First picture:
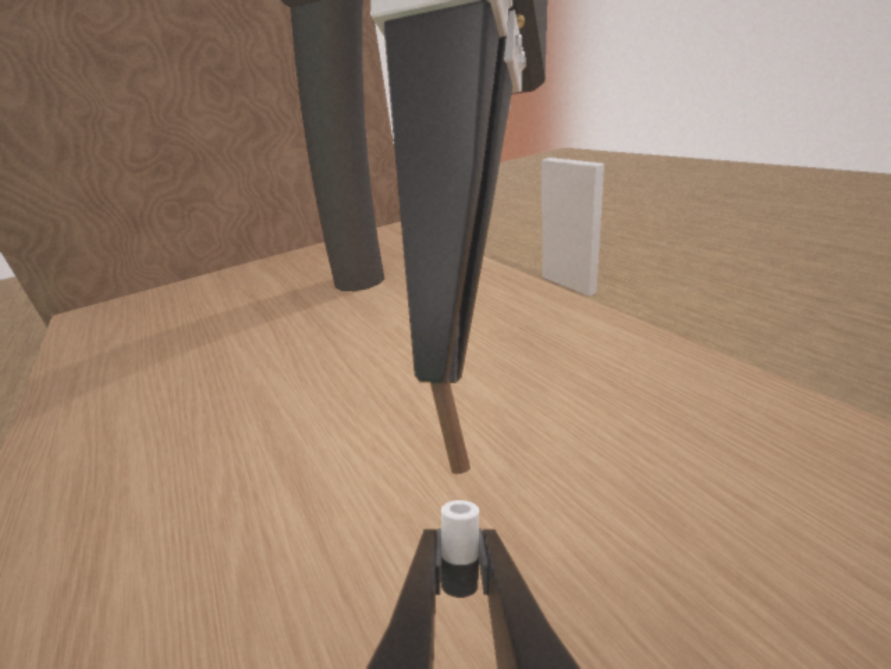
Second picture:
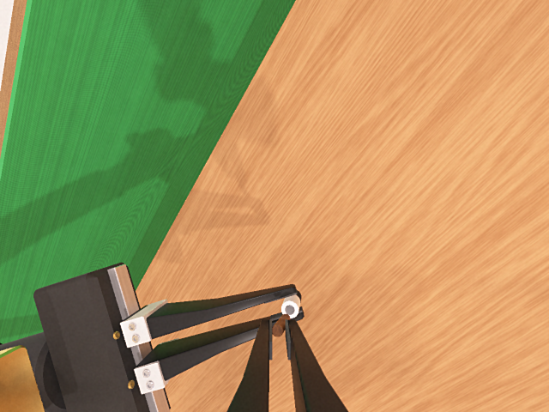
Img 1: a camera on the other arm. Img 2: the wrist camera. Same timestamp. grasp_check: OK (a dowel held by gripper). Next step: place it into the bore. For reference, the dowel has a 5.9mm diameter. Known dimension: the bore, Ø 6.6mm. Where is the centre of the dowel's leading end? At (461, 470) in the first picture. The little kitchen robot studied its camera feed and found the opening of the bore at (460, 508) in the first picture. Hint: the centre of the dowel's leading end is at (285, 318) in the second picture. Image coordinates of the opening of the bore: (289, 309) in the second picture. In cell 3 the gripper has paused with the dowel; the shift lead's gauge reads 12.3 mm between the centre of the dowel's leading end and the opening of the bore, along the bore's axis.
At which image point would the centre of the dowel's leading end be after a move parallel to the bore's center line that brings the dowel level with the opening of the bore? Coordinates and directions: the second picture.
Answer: (288, 310)

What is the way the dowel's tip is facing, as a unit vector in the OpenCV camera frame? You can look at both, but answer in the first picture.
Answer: [0.24, 0.97, 0.01]

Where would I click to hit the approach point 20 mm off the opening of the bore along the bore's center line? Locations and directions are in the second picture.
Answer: (285, 323)

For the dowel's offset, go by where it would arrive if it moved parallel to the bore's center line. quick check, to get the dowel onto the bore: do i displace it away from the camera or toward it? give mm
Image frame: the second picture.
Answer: toward the camera, 0.8 mm

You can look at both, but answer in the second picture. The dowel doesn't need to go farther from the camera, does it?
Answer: No, it doesn't.

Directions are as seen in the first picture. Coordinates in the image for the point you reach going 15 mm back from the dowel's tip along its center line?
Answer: (449, 421)

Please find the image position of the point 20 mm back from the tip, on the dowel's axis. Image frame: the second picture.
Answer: (281, 324)

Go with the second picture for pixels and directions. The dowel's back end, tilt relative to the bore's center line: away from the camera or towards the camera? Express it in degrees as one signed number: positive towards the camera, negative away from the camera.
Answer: 14

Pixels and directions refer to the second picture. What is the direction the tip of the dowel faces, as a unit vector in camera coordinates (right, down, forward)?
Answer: [0.15, 0.22, 0.96]

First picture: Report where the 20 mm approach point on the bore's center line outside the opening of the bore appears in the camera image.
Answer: (460, 444)

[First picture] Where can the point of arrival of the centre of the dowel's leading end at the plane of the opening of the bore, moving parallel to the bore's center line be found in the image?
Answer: (460, 510)

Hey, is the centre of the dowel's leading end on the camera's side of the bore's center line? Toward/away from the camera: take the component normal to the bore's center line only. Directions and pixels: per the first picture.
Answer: Yes
